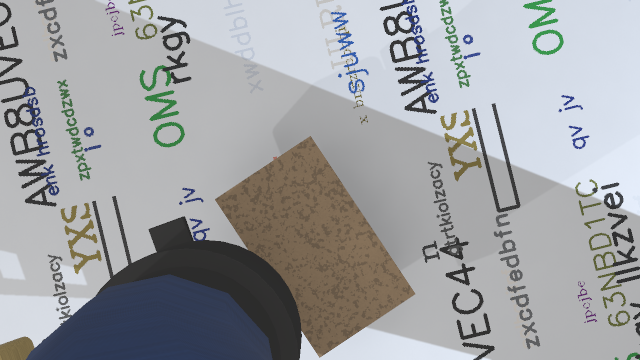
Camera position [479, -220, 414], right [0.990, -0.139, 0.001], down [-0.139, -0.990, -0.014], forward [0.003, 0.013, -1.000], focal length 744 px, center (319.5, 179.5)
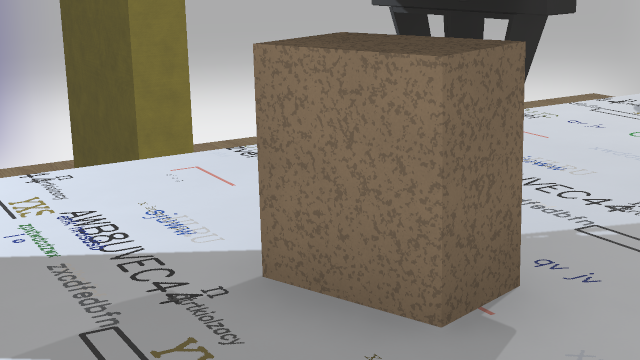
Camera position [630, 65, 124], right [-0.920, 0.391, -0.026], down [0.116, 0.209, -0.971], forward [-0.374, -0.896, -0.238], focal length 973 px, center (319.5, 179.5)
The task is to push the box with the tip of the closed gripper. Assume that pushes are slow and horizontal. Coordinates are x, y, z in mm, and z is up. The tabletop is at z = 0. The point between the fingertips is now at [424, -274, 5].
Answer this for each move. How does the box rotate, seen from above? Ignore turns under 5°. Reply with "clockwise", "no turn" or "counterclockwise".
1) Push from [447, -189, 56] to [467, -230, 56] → no turn
